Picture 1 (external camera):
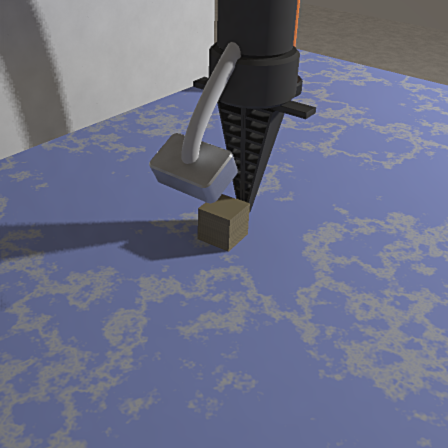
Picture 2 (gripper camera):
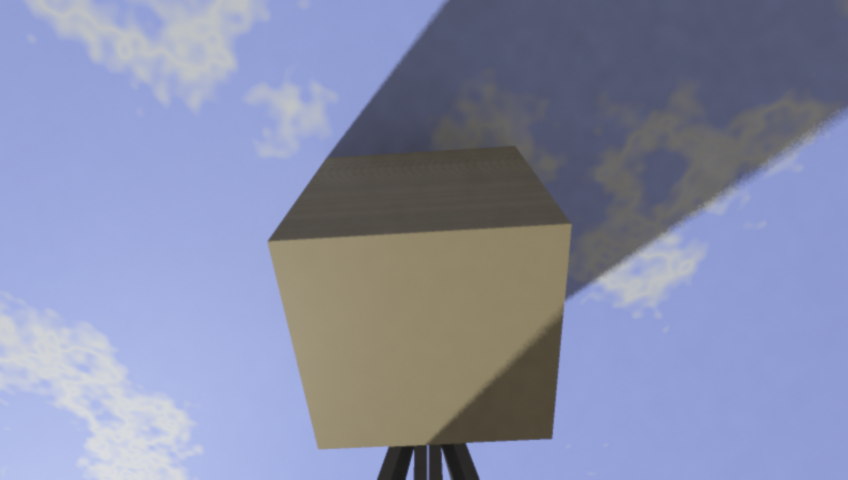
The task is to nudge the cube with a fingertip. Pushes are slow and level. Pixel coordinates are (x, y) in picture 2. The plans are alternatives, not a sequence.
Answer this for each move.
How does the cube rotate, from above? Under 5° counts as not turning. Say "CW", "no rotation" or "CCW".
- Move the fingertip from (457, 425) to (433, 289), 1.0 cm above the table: no rotation
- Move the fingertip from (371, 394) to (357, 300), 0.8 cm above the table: CW
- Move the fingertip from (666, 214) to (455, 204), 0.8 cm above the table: CCW
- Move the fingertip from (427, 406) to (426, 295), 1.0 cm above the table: no rotation
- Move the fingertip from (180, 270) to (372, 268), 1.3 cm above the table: no rotation
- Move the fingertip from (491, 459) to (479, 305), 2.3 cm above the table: CCW
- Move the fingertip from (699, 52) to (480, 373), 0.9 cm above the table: CW
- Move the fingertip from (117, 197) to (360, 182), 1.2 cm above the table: CW
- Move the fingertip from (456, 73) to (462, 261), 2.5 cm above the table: CW
